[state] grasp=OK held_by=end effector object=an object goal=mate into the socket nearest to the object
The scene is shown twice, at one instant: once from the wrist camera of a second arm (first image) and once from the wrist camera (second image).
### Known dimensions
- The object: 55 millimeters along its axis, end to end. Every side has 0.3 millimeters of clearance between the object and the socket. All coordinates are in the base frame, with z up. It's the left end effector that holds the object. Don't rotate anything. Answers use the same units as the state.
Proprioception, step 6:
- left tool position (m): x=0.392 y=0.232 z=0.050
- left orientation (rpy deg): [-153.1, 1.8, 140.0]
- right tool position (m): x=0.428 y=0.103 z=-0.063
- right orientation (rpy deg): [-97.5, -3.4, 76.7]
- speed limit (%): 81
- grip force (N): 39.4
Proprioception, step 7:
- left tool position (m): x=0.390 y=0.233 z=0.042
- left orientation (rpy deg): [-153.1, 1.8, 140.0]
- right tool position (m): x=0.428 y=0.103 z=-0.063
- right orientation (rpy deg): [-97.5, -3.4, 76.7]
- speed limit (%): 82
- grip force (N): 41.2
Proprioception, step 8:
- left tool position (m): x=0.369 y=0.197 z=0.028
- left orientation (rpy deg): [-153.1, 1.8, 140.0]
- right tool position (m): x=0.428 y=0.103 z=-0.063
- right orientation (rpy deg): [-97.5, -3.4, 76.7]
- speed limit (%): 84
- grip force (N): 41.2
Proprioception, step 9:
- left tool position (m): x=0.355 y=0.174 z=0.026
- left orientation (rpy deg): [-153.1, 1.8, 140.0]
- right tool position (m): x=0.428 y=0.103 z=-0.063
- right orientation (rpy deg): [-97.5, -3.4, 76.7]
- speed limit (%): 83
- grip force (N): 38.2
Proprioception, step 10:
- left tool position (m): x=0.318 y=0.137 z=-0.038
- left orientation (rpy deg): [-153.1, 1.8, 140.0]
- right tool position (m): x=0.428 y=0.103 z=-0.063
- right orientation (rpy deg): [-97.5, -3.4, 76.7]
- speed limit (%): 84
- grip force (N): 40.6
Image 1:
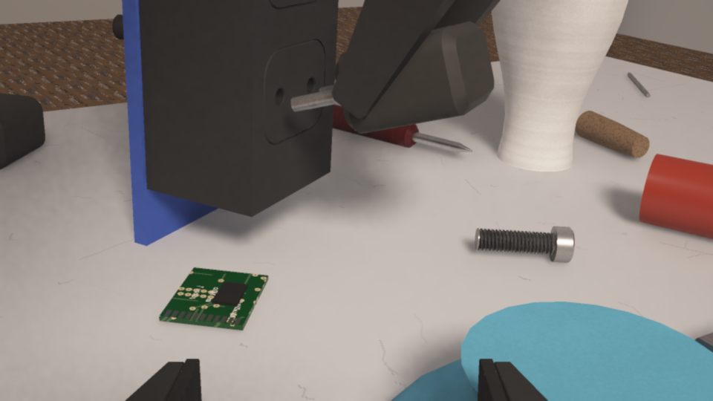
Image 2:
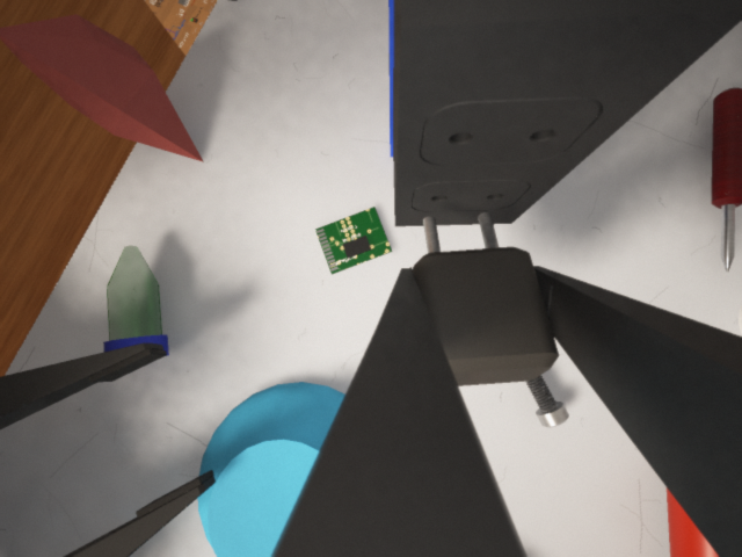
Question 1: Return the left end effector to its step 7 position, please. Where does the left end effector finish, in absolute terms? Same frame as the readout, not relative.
x=0.390 y=0.233 z=0.042
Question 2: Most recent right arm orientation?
[-97.5, -3.4, 76.7]
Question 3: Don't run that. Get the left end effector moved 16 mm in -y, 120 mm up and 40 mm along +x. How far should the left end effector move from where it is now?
x=0.040 y=-0.016 z=0.120
